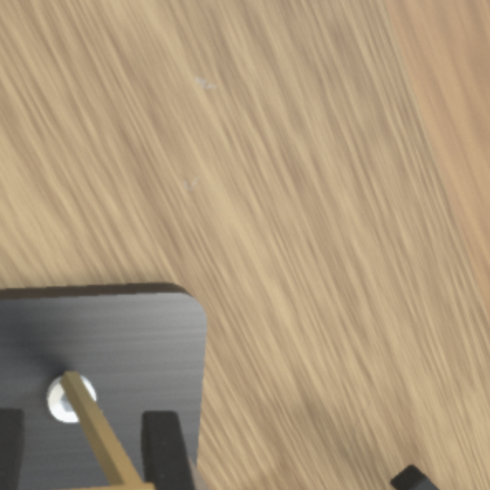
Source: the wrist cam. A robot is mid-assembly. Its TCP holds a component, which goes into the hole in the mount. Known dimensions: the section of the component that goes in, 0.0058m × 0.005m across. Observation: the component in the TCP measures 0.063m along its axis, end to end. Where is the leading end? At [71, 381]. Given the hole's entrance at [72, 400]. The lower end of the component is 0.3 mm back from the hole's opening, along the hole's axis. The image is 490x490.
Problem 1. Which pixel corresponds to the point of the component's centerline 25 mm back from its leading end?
[92, 421]
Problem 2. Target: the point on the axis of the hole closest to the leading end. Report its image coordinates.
[72, 401]
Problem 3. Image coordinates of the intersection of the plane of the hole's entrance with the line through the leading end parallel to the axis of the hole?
[70, 380]
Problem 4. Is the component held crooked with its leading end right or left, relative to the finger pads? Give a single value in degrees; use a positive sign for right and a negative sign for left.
-11.4
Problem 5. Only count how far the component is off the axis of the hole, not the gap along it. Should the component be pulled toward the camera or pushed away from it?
pushed
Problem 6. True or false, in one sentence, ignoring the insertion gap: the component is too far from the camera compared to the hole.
False, it is not too far from the camera.
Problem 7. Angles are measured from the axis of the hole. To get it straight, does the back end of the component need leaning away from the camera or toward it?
Away from the camera
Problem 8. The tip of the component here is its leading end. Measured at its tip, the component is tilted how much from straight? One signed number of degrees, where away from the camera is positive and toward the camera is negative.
+1.9°
